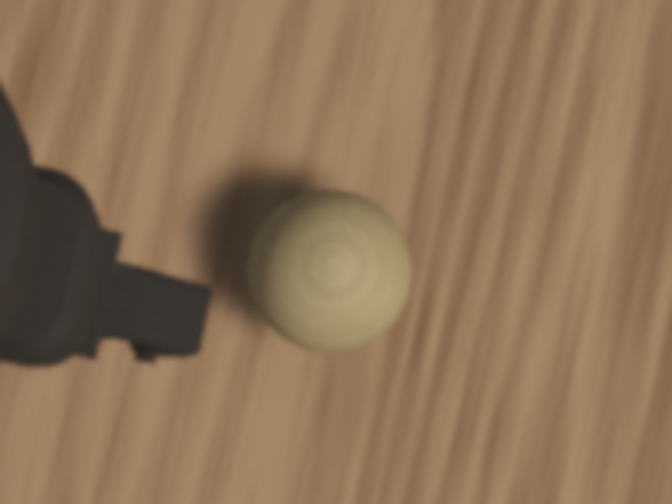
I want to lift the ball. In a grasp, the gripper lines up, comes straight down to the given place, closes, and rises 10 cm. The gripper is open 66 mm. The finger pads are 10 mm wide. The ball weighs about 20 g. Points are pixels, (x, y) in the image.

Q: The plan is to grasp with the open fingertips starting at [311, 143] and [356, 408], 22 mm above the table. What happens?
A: It's held firmly, and lifts cleanly.
